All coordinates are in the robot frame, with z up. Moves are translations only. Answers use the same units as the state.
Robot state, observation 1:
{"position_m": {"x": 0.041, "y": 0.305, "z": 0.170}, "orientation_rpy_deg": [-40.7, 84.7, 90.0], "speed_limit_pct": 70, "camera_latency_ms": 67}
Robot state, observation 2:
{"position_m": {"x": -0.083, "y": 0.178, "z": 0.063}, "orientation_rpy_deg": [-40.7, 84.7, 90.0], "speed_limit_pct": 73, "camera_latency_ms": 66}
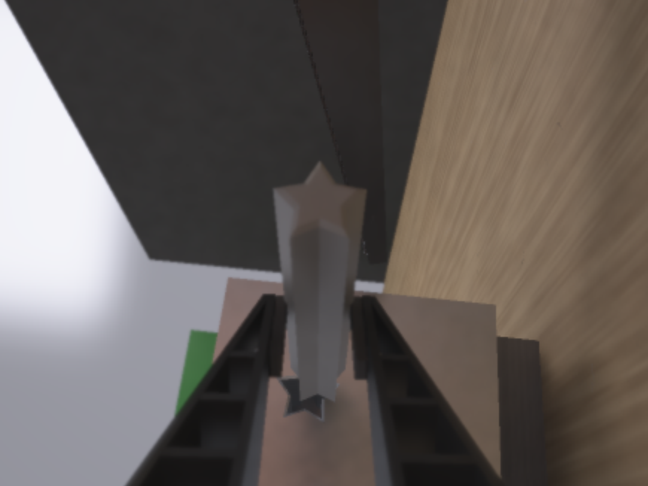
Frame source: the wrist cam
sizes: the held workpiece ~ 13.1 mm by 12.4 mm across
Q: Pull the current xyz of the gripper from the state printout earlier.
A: {"x": -0.083, "y": 0.178, "z": 0.063}
